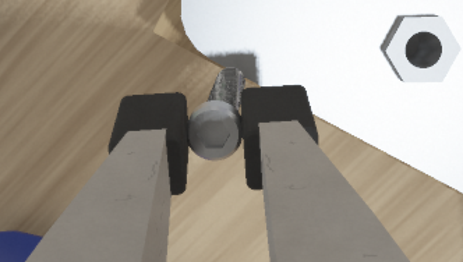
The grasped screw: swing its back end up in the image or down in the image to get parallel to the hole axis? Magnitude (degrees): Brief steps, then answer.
Leading end at (230, 81)
30 mm back along its center line: (218, 119)
If it were straight, that would be at (230, 98)
The difference has a component of 21.3 px down in the image
At about 5.85 px/mm, that's 21.3 / 5.85 = 3.6 mm
Its back end leans asin(3.6 / 30) = 7° that way, so its leading end points up in the image
Answer: 7° up
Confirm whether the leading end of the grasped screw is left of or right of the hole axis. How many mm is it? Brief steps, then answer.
Leading end at (230, 81), hole at (423, 49)
Gap along the axis ≈ 0.5 mm
Pushed straight in, it lands at (230, 80)
Its miss has a component of 192.2 px left
Scale that way ≈ 5.01 px/mm
Offset = 192.2 / 5.01 = 38.4 mm
Answer: 38.4 mm left
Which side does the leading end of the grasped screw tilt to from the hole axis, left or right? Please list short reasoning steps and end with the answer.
Leading end at (230, 81)
30 mm back along its center line: (218, 119)
If it were straight, that would be at (230, 98)
The difference has a component of 12.7 px left
At about 5.9 px/mm, that's 12.7 / 5.9 = 2.2 mm
Its back end leans asin(2.2 / 30) = 4° that way, so its leading end points right
Answer: Right
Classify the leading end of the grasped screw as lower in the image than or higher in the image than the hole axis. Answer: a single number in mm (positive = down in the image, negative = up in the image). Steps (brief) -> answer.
Leading end at (230, 81), hole at (423, 49)
Gap along the axis ≈ 0.5 mm
Pushed straight in, it lands at (230, 80)
Its miss has a component of 30.9 px down in the image
Scale that way ≈ 4.99 px/mm
Offset = 30.9 / 4.99 = 6.2 mm
Answer: 6.2
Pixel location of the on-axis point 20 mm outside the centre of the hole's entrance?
(445, 57)
